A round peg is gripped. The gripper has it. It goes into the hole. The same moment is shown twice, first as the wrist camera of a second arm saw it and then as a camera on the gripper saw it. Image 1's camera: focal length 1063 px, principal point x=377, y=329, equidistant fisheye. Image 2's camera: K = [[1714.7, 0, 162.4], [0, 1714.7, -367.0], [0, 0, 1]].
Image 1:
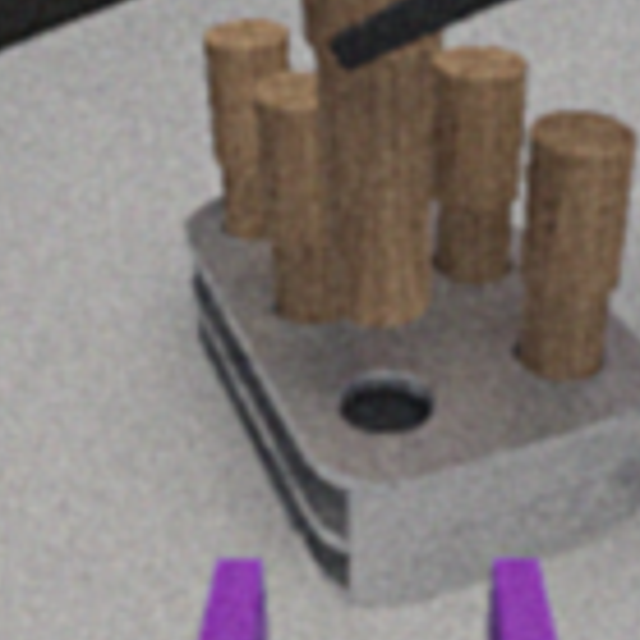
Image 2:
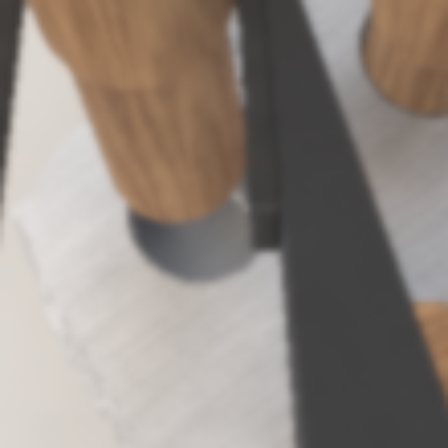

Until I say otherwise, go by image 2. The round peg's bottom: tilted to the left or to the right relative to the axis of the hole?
right

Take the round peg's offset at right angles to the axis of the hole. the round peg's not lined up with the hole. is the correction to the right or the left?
to the right

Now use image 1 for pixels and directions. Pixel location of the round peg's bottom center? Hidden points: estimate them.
x=381, y=296

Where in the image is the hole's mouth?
x=385, y=402

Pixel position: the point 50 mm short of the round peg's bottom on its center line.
x=370, y=44

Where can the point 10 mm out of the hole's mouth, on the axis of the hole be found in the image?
x=385, y=362

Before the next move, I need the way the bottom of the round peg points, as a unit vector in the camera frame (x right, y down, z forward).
[0.04, 0.77, 0.64]

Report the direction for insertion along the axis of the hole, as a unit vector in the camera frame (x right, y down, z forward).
[0.01, 0.82, 0.57]

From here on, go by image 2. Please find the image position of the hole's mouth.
x=199, y=209

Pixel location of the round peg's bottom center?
x=176, y=150

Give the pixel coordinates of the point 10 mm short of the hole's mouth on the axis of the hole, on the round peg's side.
x=200, y=188

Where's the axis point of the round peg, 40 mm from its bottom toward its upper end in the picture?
x=145, y=32

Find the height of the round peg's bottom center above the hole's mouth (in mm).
27.5 mm

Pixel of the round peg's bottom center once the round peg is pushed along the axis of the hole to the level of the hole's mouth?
x=174, y=210

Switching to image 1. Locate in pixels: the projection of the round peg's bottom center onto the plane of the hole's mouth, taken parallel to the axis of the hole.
x=382, y=412

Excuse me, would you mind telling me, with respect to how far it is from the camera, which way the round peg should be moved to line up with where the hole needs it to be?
Farther from the camera

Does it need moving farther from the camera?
Yes.
